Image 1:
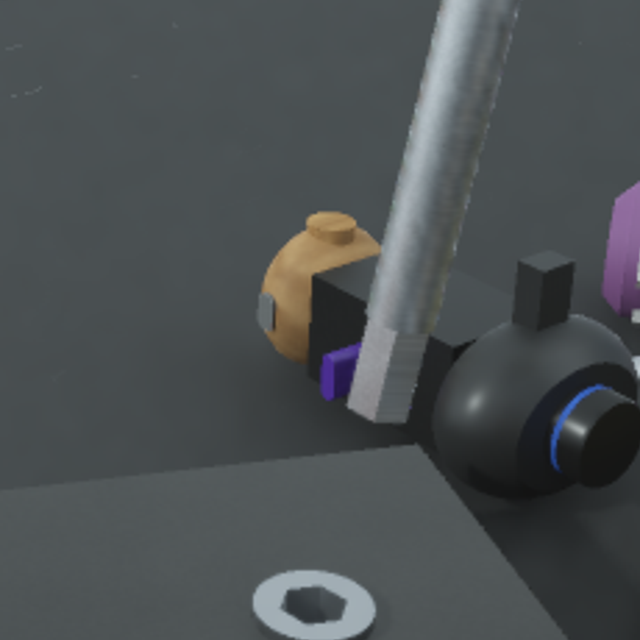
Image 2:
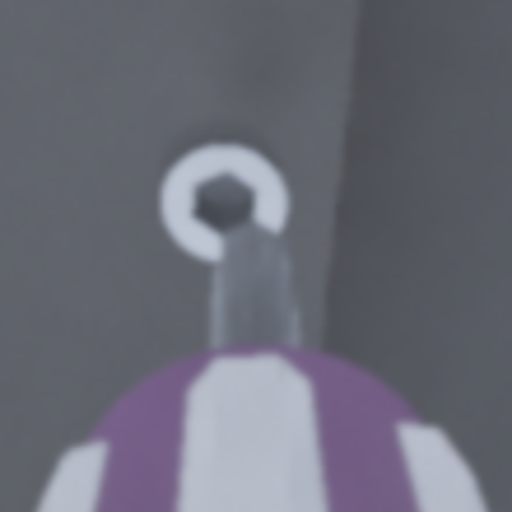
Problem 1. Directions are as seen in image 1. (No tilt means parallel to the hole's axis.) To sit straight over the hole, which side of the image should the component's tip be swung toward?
Right
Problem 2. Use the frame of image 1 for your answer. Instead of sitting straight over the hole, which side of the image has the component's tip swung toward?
Left
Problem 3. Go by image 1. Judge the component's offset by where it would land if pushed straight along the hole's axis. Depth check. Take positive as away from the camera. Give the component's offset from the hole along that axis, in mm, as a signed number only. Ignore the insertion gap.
-1.2
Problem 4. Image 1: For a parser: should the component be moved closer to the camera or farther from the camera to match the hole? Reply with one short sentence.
It should be moved farther from the camera.
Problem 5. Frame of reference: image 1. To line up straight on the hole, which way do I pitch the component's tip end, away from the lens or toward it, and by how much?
Away from the lens, 3°
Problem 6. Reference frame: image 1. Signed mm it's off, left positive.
-5.1 mm
